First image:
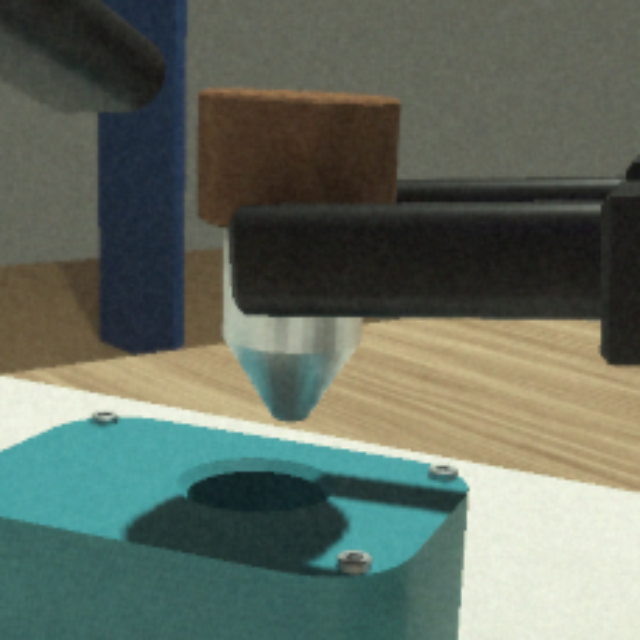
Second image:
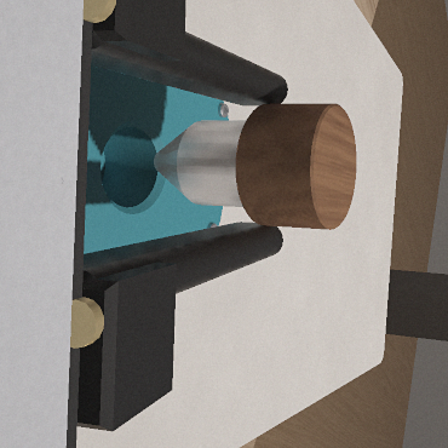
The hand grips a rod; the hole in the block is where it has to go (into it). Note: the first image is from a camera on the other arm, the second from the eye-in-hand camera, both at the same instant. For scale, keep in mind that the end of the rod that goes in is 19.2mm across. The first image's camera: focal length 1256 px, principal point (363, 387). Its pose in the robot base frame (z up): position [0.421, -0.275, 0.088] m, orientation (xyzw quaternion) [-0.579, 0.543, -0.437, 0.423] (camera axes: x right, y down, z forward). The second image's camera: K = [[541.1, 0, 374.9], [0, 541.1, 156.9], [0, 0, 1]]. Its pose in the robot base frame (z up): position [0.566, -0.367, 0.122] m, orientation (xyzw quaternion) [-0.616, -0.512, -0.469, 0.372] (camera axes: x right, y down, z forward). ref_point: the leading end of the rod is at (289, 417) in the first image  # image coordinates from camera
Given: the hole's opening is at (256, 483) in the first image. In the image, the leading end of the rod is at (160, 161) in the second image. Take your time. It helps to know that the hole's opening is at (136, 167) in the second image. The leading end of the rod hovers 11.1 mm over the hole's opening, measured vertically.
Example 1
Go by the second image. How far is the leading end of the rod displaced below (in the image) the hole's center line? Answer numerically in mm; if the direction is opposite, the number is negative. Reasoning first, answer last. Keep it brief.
Tip at (160, 161), hole at (136, 167)
Gap along the axis ≈ 11.1 mm
Pushed straight in, it lands at (121, 160)
Its miss has a component of 6.5 px up in the image
Scale that way ≈ 4.09 px/mm
Offset = 6.5 / 4.09 = 1.6 mm
=> -1.6
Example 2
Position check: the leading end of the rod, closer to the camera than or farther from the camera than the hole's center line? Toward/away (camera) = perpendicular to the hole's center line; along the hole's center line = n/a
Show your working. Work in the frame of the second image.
The second image: tip at (160, 161), hole at (136, 167)
The first image: tip at (289, 417), hole at (256, 483)
Let g be the gap along the axis, d the offset away from the second image's camera, and s the offset downward in the second image
s ≈ -1.6 mm
In the second image it looks 5.1 mm out along the axis: 0.76 g + 0.65 d = 5.1
In the first image it looks 4.4 mm across the axis (right is positive): -0.94 d + 0.33 s = 4.4
Solving: g = 11.2 mm, d = -5.2 mm
=> Closer
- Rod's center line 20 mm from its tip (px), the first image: (294, 275)
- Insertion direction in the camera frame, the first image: [-0.05, 0.96, 0.26]
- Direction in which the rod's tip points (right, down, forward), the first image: [-0.05, 0.96, 0.26]
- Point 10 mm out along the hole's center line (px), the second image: (170, 168)
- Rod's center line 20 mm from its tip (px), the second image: (236, 163)
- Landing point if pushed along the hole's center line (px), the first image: (287, 491)
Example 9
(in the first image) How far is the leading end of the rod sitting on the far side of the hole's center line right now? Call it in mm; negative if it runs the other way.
-3.2
